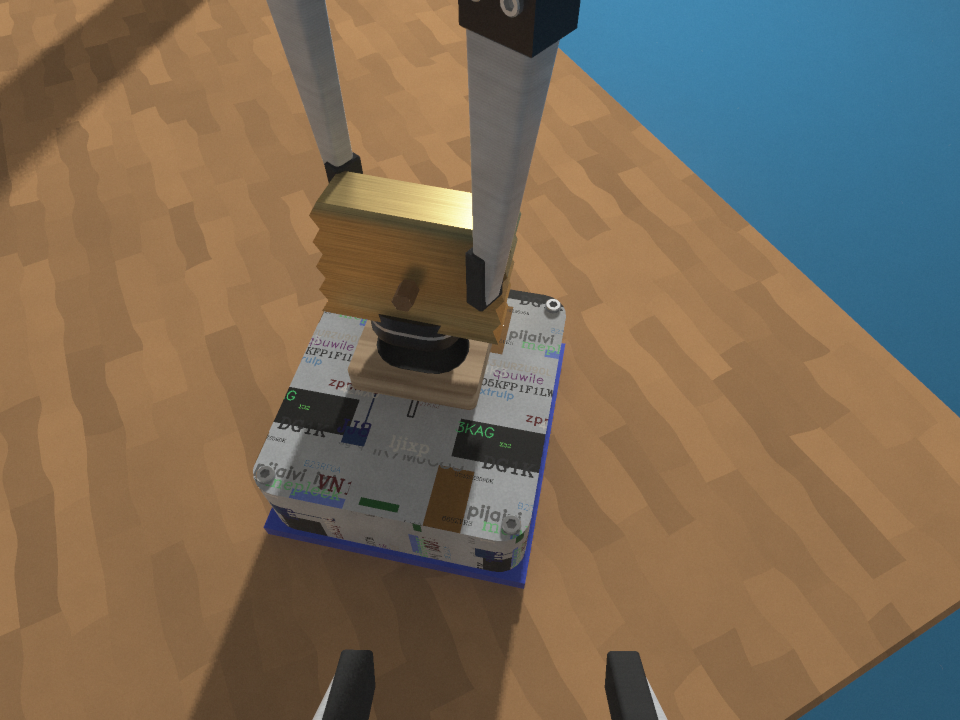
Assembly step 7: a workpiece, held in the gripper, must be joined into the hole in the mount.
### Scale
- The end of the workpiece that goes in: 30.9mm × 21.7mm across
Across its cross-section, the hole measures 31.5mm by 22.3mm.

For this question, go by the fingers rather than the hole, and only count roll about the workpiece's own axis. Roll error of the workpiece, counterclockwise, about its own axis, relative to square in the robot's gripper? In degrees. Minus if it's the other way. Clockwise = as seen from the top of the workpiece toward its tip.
29
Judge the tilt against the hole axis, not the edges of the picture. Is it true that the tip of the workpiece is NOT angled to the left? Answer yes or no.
no
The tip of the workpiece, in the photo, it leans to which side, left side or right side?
left
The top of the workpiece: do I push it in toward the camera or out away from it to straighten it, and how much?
In toward the camera, 8 degrees
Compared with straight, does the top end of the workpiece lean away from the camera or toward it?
away
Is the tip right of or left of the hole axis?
left
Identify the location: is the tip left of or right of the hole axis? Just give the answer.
left
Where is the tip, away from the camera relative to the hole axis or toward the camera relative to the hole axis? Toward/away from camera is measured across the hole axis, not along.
away
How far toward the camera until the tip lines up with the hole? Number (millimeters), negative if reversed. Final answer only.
1.9
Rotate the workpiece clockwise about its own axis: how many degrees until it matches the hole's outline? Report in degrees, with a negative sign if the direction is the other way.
1
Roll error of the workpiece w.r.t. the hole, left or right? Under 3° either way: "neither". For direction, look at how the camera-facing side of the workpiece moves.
neither
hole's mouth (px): [423, 343]
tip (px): [416, 327]
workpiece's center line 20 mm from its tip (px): [417, 281]
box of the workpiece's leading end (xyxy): [374, 305, 459, 351]
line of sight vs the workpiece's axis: 47°
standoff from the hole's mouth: 7.0 mm
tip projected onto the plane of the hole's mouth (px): [418, 340]
